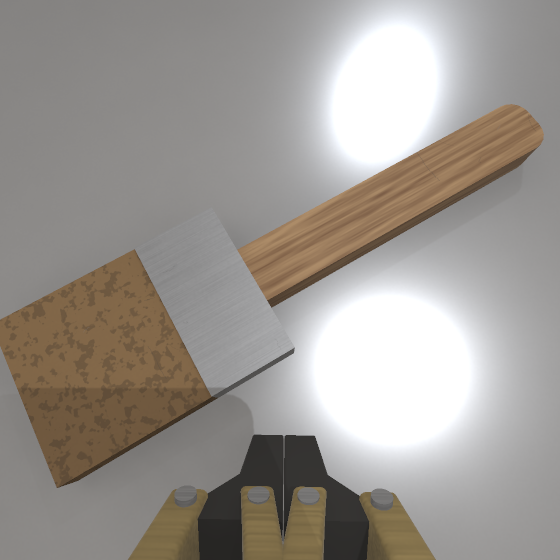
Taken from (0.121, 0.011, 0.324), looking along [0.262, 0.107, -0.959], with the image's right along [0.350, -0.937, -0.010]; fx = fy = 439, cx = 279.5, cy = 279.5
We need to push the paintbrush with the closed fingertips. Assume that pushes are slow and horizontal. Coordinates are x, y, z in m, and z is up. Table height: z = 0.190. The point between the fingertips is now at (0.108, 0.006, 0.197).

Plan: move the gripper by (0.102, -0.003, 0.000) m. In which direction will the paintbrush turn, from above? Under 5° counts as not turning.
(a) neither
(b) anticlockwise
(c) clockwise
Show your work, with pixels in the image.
The push goes from (283, 463) to (400, 155).
In the image, it goes mostly up.
The center of mass is at (247, 283).
The push's line passes right of the center of mass.
Pushing up, right of the center of mass, turns it counterclockwise.
Answer: b
